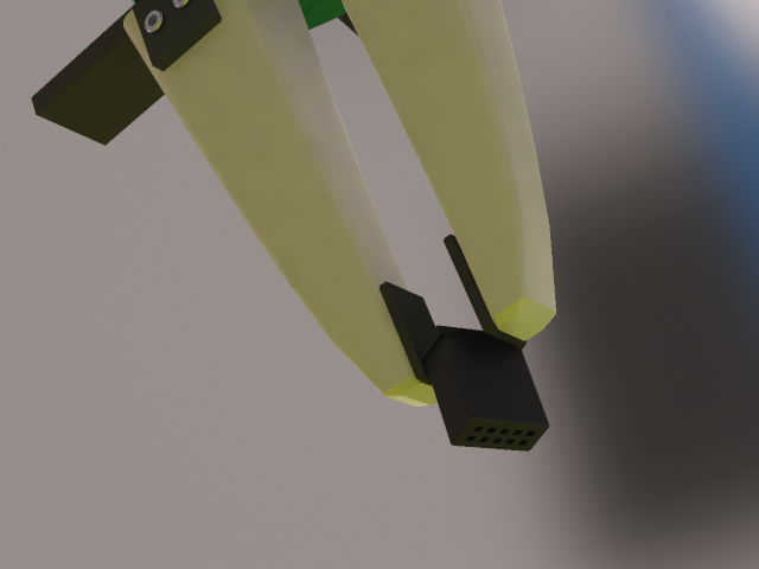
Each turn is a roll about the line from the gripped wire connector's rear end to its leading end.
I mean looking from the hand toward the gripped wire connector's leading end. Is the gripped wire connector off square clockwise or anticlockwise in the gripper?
clockwise
